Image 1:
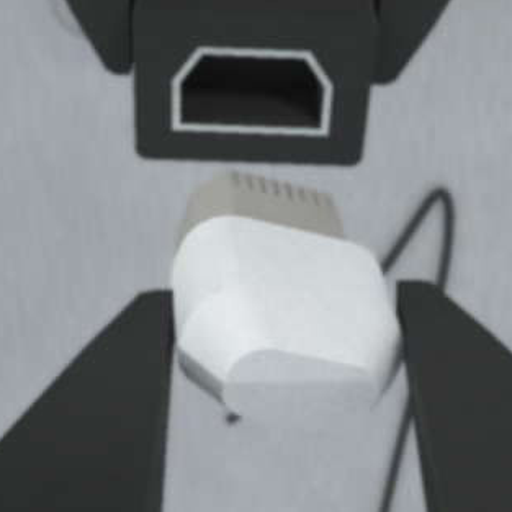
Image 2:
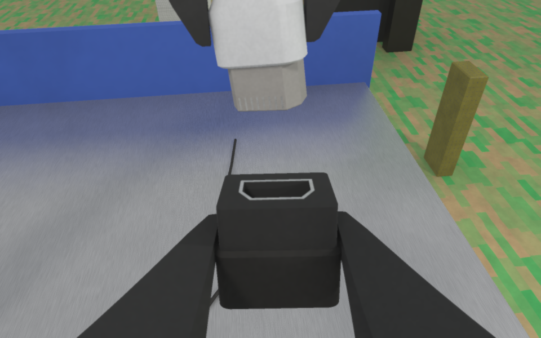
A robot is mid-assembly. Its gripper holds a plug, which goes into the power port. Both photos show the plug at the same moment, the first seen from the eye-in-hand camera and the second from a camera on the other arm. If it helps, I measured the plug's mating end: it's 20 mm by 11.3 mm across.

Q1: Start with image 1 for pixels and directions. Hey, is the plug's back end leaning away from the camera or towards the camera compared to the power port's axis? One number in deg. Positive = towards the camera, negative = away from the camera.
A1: 5
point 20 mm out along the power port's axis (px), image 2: (274, 124)

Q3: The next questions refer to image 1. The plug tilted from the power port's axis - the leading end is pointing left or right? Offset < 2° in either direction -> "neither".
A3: left

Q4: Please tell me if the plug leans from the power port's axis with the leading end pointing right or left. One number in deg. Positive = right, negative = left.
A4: -6

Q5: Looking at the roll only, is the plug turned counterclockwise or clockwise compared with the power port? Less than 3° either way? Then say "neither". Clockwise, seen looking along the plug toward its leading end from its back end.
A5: clockwise

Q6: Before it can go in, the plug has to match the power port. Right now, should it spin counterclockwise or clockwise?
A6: counterclockwise
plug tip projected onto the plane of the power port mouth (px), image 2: (270, 185)
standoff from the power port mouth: 25.3 mm
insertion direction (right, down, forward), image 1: [-0.02, -0.58, 0.81]

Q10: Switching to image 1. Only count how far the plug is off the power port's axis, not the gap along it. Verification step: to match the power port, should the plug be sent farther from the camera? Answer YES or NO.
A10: NO

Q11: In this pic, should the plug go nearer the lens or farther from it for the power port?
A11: Nearer
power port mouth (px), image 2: (276, 189)
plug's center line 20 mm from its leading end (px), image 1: (285, 317)
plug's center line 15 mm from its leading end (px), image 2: (260, 50)
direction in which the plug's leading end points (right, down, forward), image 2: [0.13, 0.89, 0.44]
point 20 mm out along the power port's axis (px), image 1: (251, 174)
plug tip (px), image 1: (264, 217)
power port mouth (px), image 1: (252, 91)
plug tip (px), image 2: (268, 104)
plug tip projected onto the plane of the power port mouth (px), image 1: (263, 108)
